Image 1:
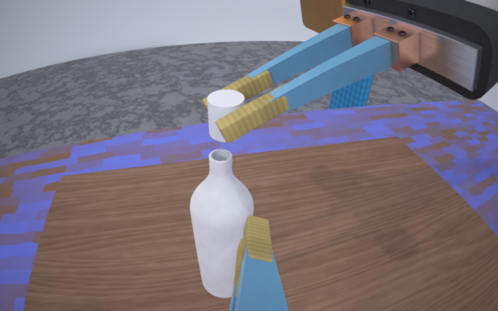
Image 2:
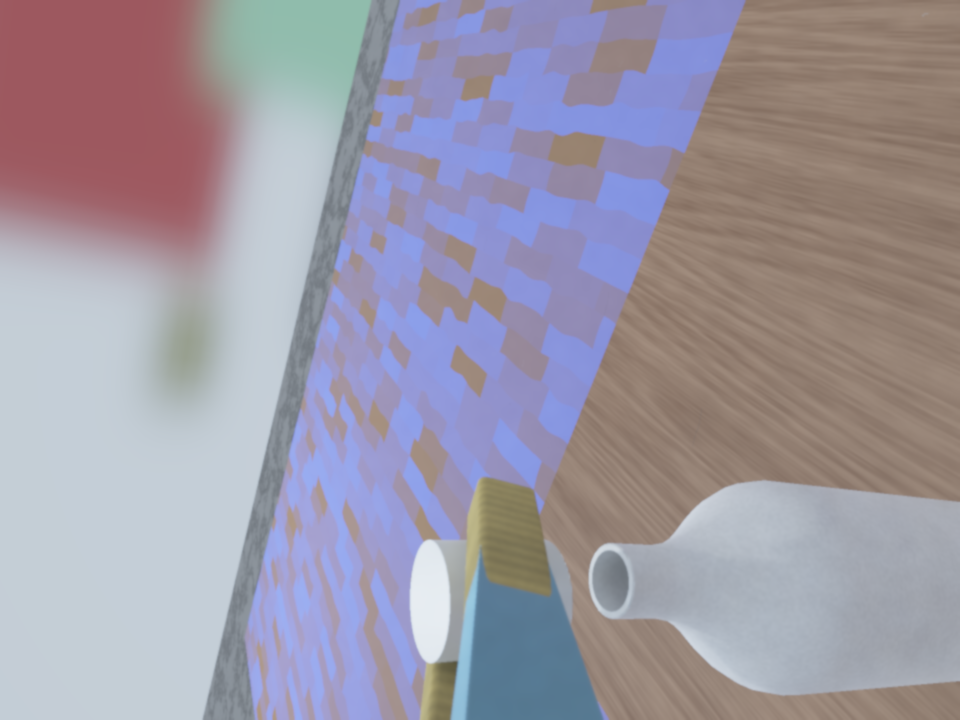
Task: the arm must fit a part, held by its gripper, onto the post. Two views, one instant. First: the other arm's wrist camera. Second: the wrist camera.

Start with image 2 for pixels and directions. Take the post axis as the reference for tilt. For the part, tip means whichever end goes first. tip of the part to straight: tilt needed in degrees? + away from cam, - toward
+5°
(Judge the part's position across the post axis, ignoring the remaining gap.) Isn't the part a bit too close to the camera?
Yes
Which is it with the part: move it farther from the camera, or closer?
Move it farther from the camera, 1.8 mm.
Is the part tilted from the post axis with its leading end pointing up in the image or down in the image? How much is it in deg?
Up, 2°
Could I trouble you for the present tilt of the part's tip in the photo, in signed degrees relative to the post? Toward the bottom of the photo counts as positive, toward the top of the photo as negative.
-2°
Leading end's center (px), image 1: [226, 132]
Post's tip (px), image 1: [220, 155]
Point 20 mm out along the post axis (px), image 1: [220, 120]
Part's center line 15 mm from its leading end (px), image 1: [225, 105]
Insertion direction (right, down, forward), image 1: [-0.05, 0.82, 0.58]
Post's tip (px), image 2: [609, 580]
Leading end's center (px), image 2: [545, 595]
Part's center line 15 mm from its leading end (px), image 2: [453, 598]
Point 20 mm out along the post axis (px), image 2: [503, 578]
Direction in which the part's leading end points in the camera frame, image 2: [0.92, 0.09, 0.39]
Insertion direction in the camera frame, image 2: [0.88, 0.15, 0.45]
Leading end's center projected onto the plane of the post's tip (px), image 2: [617, 595]
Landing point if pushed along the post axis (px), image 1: [226, 155]
